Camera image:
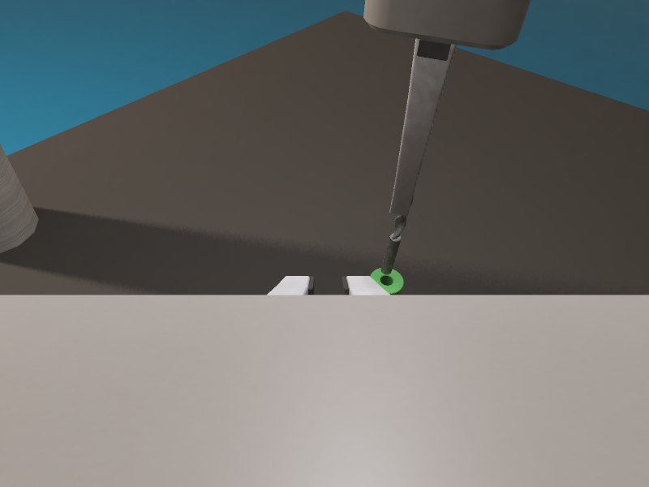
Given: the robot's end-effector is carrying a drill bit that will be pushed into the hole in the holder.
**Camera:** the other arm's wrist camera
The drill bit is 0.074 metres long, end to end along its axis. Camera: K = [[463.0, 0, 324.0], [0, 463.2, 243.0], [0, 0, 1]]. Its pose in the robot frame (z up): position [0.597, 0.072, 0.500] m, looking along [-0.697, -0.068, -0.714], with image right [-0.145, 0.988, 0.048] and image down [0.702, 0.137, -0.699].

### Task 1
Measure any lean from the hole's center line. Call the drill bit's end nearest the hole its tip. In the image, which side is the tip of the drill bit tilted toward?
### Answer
Left
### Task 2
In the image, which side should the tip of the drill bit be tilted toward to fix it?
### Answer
Right
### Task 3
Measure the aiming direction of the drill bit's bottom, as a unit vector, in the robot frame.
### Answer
[-0.03, -0.04, -1.00]
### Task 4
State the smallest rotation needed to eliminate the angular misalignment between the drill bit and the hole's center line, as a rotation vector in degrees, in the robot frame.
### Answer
[2, -2, 0]
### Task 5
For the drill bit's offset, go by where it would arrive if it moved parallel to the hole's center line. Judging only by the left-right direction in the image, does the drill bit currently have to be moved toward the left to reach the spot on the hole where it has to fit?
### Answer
No
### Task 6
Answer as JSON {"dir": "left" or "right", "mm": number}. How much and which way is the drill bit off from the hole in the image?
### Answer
{"dir": "left", "mm": 1.8}
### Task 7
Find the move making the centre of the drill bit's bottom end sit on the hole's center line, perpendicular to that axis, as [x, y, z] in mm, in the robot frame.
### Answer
[0.0, 1.9, 0.0]
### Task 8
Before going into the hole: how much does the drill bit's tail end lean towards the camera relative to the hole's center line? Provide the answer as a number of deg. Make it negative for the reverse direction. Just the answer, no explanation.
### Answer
1
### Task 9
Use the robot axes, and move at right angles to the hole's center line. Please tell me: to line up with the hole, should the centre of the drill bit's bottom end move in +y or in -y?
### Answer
+y
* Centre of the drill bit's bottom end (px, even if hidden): [385, 271]
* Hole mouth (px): [386, 280]
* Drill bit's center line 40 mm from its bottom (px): [398, 228]
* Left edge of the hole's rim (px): [380, 278]
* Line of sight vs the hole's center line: 41°
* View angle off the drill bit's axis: 41°
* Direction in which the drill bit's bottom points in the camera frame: [-0.08, 0.67, 0.73]
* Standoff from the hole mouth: 8.8 mm
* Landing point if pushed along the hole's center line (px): [384, 279]
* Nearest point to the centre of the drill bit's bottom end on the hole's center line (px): [388, 271]
